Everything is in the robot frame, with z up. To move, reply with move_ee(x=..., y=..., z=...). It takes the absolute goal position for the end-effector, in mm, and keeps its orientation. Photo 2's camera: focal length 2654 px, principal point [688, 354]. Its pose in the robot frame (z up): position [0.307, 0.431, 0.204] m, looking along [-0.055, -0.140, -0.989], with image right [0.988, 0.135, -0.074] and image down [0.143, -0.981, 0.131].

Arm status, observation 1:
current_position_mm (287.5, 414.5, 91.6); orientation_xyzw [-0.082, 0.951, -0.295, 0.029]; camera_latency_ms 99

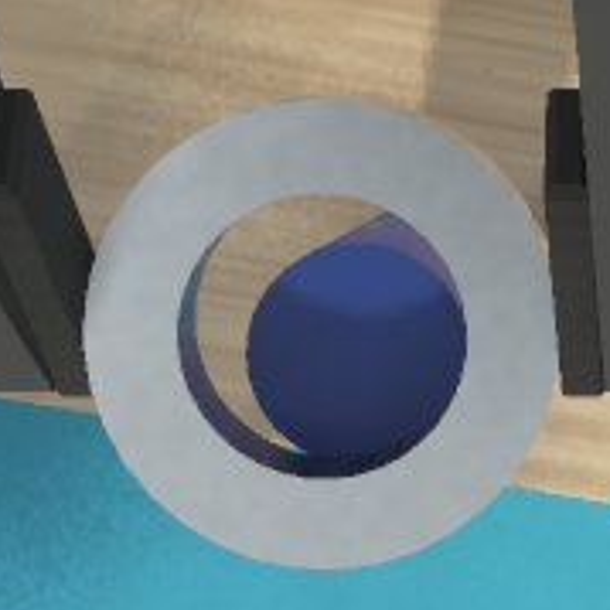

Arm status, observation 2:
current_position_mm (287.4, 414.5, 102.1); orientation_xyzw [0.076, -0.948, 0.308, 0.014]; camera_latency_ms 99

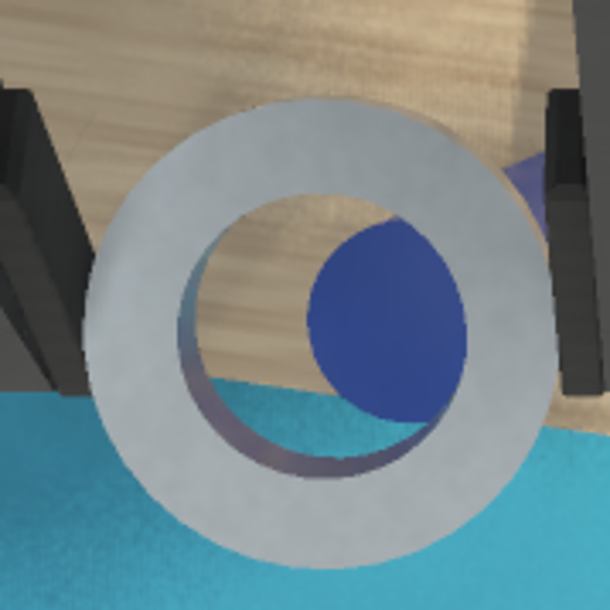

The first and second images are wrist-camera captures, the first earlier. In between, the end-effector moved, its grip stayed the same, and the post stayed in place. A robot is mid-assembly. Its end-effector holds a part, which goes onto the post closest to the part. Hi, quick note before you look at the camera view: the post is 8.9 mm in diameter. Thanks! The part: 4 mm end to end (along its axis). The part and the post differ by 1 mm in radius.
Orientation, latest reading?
[0.076, -0.948, 0.308, 0.014]

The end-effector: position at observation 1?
(287.5, 414.5, 91.6)

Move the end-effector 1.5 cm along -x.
move_ee(x=272.4, y=414.5, z=102.1)
